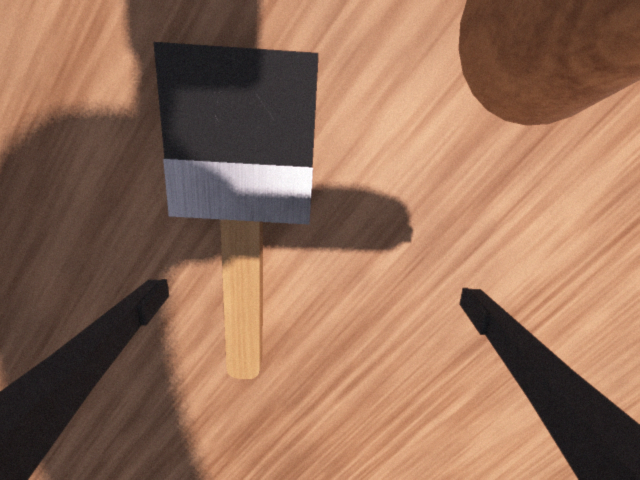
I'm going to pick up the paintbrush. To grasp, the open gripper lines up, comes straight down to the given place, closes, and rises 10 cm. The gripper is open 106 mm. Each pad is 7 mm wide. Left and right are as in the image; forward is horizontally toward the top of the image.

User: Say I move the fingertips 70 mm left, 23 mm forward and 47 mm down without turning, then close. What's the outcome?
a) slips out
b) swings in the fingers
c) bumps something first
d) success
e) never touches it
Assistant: c

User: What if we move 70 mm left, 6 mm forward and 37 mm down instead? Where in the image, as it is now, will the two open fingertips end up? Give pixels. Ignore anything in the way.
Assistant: (44, 235) and (278, 242)

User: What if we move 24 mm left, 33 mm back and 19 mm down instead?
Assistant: (144, 332) and (381, 339)
